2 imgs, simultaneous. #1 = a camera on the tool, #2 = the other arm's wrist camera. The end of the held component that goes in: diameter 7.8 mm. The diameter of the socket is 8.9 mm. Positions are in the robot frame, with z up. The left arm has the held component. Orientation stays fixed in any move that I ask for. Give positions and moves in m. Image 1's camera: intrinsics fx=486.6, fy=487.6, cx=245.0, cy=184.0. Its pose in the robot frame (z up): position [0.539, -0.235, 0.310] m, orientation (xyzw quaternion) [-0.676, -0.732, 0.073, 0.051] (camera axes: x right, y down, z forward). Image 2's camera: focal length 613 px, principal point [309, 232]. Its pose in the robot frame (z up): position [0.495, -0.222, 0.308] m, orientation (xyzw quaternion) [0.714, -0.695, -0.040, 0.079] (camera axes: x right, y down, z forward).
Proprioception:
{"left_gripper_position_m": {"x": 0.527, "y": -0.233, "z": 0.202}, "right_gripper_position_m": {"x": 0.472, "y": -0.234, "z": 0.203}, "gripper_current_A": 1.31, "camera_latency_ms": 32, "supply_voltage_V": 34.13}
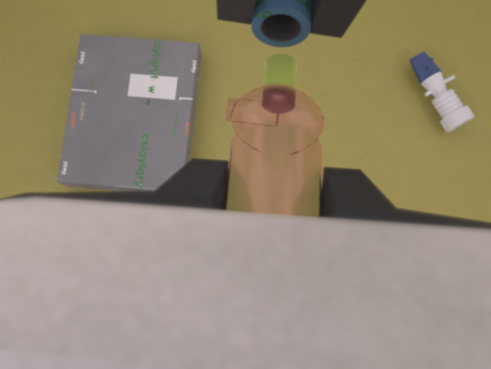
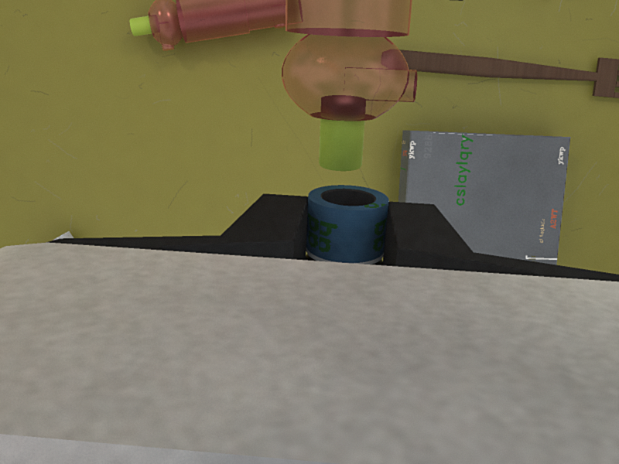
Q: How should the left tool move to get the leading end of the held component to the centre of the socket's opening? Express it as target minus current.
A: {"x": -0.005, "y": -0.001, "z": 0.008}
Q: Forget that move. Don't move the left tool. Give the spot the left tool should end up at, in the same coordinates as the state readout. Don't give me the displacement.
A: {"x": 0.527, "y": -0.233, "z": 0.202}
